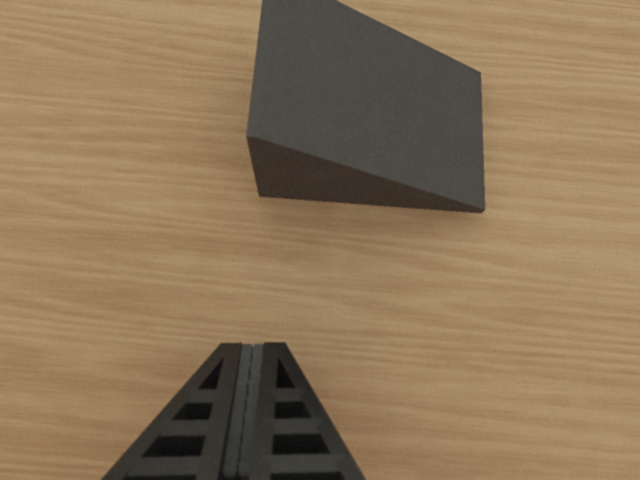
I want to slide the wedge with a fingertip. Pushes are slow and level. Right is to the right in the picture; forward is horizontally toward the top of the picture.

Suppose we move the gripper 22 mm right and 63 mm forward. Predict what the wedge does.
It slides along with almost no turn.
